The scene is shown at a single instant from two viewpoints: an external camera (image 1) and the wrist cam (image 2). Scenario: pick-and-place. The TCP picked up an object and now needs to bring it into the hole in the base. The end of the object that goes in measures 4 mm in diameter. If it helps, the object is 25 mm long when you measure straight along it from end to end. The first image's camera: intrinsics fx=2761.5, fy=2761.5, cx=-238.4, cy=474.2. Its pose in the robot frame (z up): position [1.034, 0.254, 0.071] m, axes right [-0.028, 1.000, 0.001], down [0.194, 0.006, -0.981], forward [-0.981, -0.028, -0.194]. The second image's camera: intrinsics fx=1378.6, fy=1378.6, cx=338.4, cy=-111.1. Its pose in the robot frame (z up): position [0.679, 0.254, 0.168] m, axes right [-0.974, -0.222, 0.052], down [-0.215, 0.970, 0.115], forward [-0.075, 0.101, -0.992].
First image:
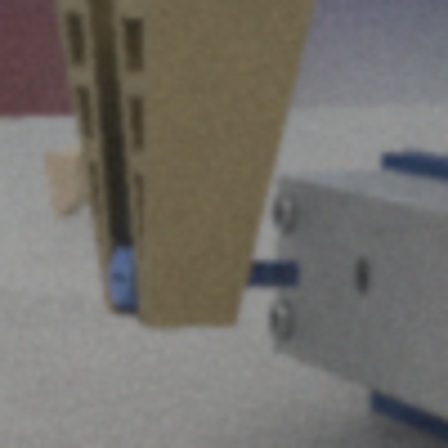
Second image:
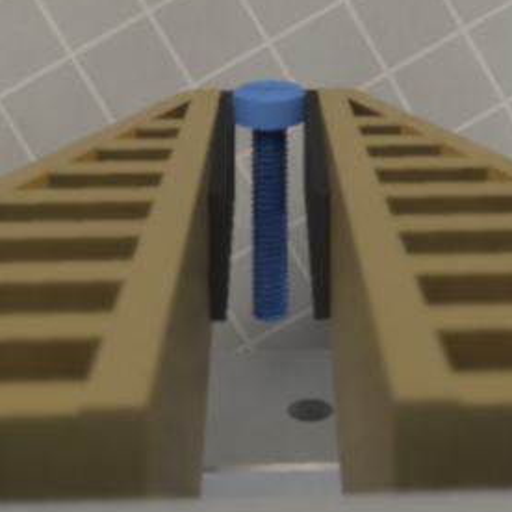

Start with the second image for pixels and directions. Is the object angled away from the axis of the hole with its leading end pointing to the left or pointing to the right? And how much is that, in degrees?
0°

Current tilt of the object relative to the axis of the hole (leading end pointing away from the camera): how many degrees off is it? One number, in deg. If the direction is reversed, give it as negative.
0

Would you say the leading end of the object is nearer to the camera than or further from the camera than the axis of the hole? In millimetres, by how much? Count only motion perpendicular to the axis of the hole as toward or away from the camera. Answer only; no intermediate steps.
nearer, 1.2 mm

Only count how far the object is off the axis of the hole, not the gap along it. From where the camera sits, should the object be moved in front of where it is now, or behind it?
behind
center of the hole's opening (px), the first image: [362, 275]
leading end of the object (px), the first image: [295, 273]
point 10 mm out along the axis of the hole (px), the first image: [293, 277]
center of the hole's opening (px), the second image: [310, 410]
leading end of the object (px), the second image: [270, 314]
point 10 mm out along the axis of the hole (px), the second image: [310, 322]
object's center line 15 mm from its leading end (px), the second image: [269, 178]
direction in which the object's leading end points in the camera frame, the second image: [0.00, 0.99, 0.11]
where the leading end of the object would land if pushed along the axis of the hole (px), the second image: [270, 416]
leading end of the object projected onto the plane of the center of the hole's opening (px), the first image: [376, 271]

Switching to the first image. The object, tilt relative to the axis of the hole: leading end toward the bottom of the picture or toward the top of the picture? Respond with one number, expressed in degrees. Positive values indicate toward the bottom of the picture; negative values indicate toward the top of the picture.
0
